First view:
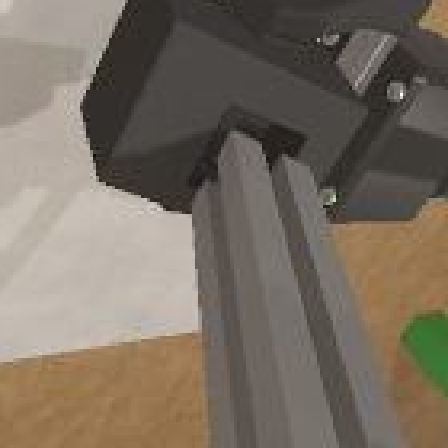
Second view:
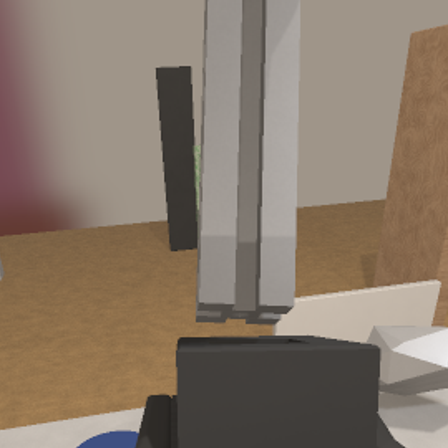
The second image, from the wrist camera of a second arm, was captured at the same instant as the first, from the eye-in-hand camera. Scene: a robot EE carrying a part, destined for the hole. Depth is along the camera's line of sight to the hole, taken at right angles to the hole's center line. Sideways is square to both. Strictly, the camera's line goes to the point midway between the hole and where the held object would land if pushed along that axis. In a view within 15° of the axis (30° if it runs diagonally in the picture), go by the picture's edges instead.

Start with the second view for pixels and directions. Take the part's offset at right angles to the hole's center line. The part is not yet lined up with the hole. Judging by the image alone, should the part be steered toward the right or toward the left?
Toward the right
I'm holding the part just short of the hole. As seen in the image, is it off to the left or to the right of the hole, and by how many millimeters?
To the left, 3.0 mm
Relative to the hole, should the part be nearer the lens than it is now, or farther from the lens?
Farther
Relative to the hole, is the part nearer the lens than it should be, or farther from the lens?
Nearer
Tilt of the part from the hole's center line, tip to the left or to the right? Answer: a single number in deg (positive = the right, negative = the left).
-1
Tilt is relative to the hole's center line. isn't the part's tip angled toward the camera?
yes
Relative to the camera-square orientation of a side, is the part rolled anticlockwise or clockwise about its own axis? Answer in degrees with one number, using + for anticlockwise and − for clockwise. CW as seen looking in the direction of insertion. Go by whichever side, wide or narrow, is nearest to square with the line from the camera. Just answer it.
+7
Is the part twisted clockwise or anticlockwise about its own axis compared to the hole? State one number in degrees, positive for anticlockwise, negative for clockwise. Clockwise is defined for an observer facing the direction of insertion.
0
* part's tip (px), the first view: (249, 187)
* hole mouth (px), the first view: (246, 160)
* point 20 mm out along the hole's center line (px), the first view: (268, 207)
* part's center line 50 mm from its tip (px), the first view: (272, 295)
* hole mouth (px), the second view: (253, 341)
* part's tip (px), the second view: (240, 314)
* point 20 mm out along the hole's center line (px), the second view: (253, 252)
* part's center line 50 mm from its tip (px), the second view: (245, 103)
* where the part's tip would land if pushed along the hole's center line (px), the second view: (240, 341)
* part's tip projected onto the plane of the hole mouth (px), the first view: (243, 173)
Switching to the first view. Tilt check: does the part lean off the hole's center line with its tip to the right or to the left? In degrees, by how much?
right, 5°
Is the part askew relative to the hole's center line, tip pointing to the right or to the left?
right
